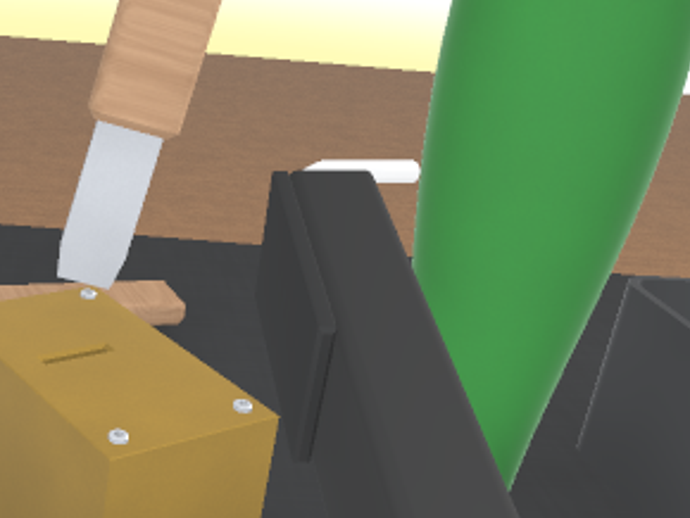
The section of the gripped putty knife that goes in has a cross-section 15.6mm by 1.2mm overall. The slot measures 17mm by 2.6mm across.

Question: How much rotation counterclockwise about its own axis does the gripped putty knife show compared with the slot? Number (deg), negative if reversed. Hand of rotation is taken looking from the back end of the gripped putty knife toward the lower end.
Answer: -26
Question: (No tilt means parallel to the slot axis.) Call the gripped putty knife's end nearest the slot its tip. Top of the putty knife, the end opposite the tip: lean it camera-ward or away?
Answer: Camera-ward
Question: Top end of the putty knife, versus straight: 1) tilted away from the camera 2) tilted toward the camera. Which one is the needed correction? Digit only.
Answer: 2
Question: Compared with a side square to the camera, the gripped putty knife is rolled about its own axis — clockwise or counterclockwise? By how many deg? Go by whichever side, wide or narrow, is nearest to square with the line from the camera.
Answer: 12° counterclockwise
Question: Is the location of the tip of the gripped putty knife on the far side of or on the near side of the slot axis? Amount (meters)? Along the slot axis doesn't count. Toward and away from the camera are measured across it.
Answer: 0.0134 m to the far side
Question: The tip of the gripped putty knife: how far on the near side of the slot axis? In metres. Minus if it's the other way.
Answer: -0.0134
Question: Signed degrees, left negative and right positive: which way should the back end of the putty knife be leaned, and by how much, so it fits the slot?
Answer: -11°
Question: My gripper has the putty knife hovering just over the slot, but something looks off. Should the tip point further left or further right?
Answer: Further right.
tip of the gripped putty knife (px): (83, 282)
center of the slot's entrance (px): (76, 353)
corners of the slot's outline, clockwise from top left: (41, 357), (104, 344), (110, 349), (47, 362)
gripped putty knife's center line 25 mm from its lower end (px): (114, 181)
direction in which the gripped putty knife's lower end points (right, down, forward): [-0.28, 0.93, 0.25]
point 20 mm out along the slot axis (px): (84, 272)
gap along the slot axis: 0.0118 m
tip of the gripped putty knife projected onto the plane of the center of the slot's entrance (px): (78, 328)
